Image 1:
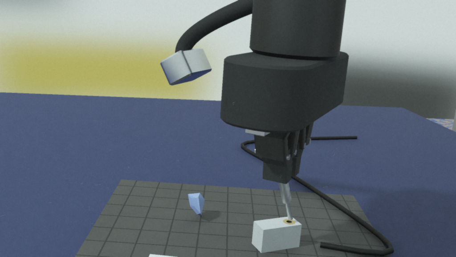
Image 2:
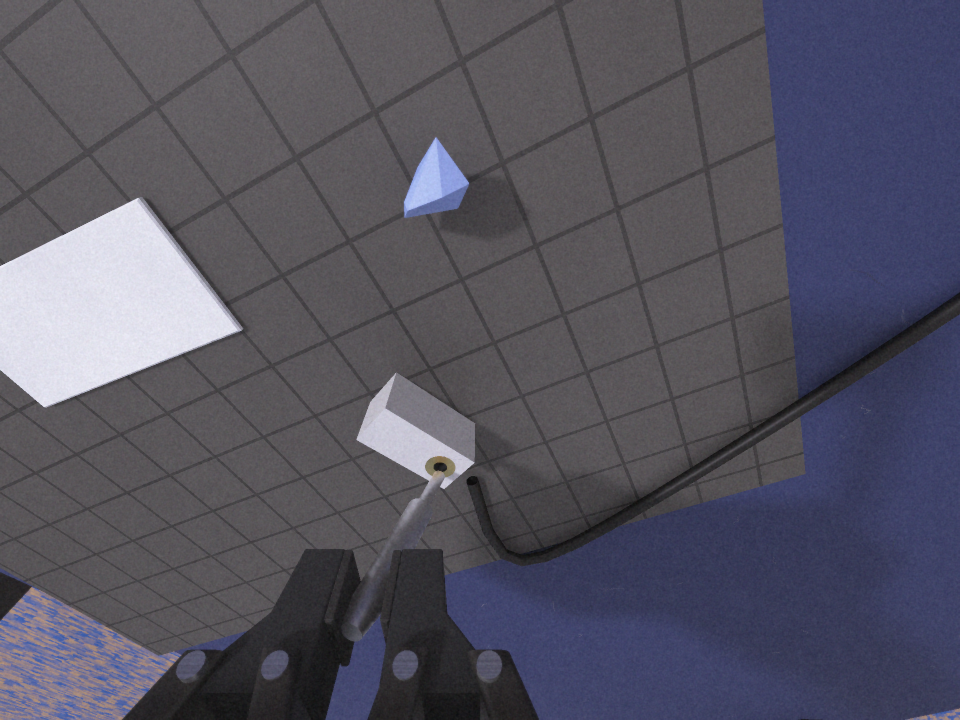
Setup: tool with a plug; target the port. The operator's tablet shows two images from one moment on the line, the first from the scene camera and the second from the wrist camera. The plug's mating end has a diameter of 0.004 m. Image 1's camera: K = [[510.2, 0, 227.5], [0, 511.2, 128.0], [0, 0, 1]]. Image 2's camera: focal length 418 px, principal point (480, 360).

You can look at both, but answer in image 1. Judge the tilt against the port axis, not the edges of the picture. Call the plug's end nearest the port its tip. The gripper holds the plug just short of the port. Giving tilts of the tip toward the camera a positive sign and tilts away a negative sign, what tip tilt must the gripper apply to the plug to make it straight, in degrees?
+10°

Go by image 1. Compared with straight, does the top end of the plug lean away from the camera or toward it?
toward

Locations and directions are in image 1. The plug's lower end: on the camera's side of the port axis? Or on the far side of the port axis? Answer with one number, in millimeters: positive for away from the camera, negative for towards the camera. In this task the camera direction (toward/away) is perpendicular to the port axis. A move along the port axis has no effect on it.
-0.3

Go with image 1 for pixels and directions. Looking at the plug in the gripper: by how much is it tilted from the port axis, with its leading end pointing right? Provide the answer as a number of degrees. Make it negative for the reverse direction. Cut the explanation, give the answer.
15

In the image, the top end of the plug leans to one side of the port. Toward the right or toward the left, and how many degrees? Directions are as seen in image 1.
Toward the left, 15°
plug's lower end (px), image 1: (290, 219)
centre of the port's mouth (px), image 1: (289, 221)
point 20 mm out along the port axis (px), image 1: (291, 199)
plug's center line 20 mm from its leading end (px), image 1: (286, 199)
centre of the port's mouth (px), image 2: (440, 467)
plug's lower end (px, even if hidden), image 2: (439, 474)
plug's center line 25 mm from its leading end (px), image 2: (411, 525)
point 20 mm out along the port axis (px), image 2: (434, 516)
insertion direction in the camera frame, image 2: [0.00, -0.52, 0.85]
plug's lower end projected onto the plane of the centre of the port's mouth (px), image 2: (440, 469)
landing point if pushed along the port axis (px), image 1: (290, 222)
